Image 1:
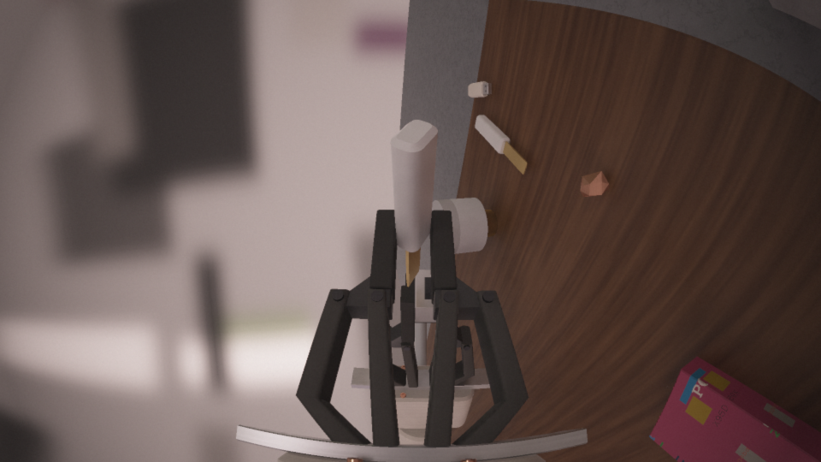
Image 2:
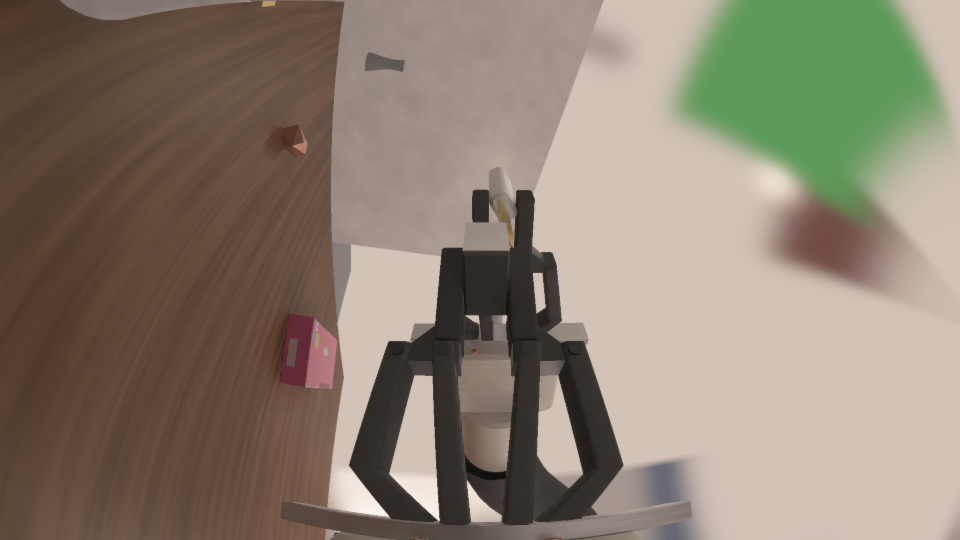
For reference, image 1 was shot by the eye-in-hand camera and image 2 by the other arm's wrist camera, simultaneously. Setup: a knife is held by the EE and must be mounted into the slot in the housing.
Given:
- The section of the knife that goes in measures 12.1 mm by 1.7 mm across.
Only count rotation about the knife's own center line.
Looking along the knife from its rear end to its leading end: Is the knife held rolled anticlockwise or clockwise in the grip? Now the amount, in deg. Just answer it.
29 degrees clockwise

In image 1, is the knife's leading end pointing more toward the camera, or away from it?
away
